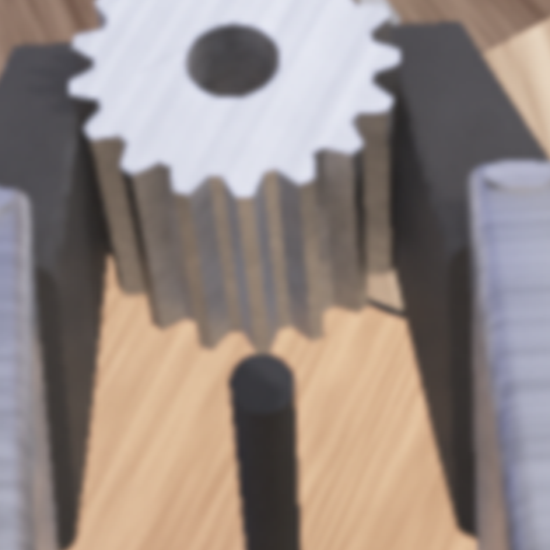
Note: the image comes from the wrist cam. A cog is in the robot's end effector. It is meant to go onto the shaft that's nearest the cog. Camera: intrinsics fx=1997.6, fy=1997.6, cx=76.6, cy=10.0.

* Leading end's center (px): (251, 223)
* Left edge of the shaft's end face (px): (228, 384)
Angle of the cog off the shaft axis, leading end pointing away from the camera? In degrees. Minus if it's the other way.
-3
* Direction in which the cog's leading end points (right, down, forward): [0.13, 0.64, 0.76]
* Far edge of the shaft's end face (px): (260, 352)
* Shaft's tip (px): (262, 382)
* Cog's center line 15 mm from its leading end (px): (239, 119)
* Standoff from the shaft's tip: 30.1 mm
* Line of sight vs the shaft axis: 27°
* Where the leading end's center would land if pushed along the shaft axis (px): (262, 383)
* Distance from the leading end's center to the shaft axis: 0.1 mm
